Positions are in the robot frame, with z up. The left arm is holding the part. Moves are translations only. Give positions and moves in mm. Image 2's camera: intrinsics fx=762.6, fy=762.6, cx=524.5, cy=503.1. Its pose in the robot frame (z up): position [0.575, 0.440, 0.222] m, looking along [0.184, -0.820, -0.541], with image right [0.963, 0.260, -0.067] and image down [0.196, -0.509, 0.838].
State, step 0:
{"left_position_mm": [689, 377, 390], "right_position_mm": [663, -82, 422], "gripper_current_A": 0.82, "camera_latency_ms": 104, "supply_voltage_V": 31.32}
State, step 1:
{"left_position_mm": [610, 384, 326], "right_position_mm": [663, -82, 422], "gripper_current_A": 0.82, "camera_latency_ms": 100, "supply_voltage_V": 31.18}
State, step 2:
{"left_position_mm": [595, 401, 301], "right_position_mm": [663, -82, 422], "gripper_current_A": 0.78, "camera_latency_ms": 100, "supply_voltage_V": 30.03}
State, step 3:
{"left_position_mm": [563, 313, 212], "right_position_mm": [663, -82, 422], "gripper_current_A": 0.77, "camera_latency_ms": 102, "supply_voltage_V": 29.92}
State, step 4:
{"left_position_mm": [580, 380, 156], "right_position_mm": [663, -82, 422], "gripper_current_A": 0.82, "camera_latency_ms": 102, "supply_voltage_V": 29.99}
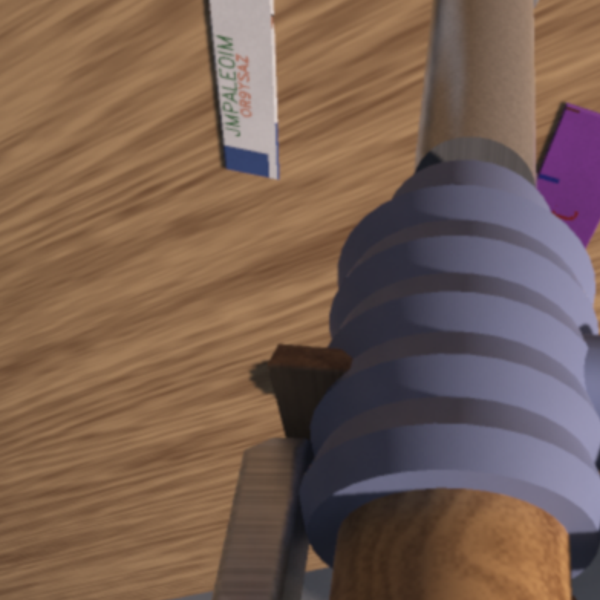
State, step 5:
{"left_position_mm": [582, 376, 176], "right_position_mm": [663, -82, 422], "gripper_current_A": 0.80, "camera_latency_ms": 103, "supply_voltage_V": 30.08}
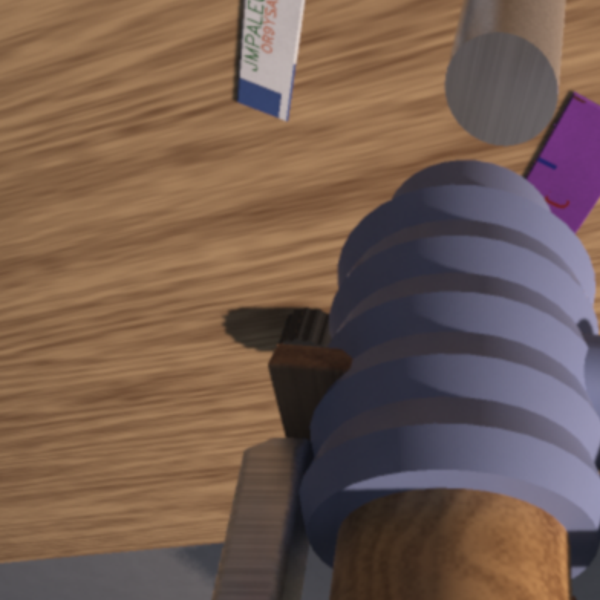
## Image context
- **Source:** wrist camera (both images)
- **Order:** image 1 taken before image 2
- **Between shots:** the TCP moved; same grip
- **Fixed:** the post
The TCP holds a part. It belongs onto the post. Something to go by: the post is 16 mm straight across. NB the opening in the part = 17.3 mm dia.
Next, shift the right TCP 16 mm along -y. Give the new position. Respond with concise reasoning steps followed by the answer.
Now at [663, -82, 422]
Move by [0, -16, 0]
x: 663 + 0 = 663
y: -82 - 16 = -98
z: 422 + 0 = 422
=> [663, -98, 422]
